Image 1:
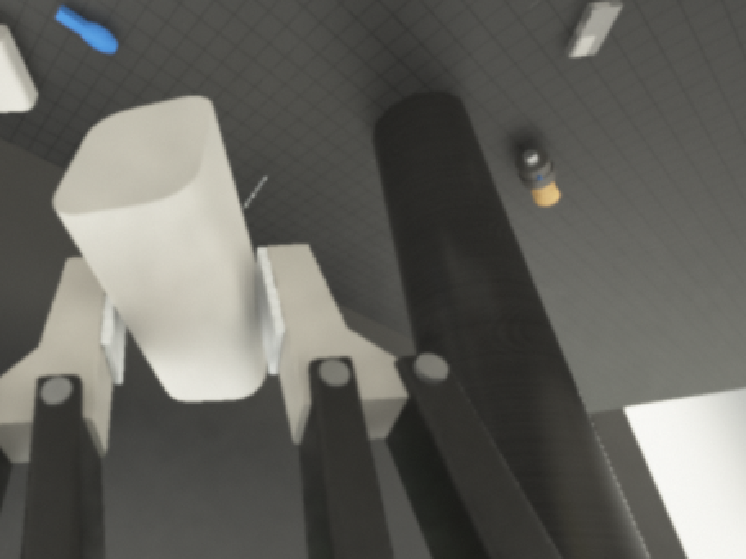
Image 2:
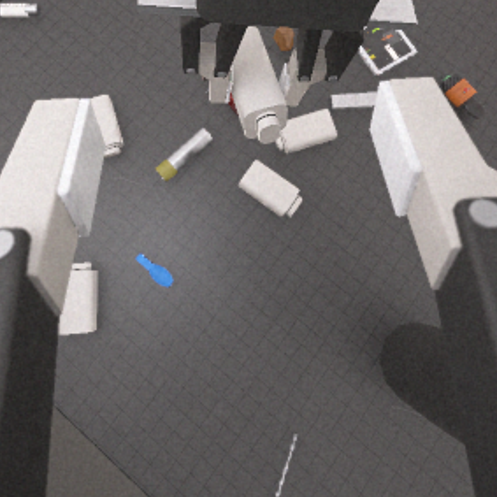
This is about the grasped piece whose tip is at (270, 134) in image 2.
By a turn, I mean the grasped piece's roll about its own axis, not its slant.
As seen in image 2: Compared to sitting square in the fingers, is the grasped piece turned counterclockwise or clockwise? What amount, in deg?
10° counterclockwise
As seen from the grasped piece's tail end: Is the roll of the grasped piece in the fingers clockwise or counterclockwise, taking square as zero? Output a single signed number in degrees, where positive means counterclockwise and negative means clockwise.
-10
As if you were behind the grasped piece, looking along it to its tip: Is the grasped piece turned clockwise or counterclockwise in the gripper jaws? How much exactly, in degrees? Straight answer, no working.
10° clockwise
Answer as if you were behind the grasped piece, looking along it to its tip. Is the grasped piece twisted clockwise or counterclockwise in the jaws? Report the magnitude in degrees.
10° clockwise
